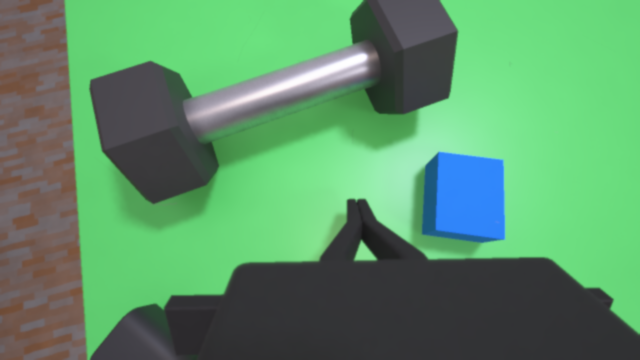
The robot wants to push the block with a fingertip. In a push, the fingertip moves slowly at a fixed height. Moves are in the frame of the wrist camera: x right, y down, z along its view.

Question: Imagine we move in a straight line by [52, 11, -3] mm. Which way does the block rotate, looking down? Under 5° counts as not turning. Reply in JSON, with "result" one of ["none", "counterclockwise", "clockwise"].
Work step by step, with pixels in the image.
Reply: The push goes from [356, 209] to [455, 230].
In the image, it goes mostly right.
The center of mass is at [461, 198].
The push's line passes below the center of mass.
Pushing right, below the center of mass, turns it counterclockwise.
Answer: {"result": "counterclockwise"}
